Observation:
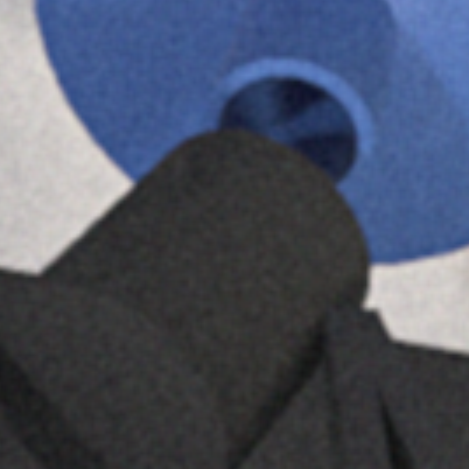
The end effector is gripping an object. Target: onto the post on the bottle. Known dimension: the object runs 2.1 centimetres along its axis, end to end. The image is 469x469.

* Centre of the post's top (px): x=287, y=138
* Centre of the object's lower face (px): x=259, y=237
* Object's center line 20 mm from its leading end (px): x=111, y=398
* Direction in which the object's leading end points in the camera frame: [0.52, -0.43, 0.74]
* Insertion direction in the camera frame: [0.22, -0.46, 0.86]
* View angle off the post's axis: 32 deg
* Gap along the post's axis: 9 mm
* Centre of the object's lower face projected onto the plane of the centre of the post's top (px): x=279, y=174
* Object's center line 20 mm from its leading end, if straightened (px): x=204, y=417

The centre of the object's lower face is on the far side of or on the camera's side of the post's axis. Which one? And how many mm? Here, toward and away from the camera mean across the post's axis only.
Far side, 3 mm

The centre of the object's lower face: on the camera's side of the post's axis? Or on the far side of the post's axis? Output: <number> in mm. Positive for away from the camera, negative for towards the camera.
3

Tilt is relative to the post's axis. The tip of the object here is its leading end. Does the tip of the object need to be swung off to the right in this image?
No.

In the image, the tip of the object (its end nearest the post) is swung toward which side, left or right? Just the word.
right

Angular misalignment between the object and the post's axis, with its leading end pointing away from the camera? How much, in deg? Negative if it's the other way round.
-6

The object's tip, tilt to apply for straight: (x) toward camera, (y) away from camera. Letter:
y
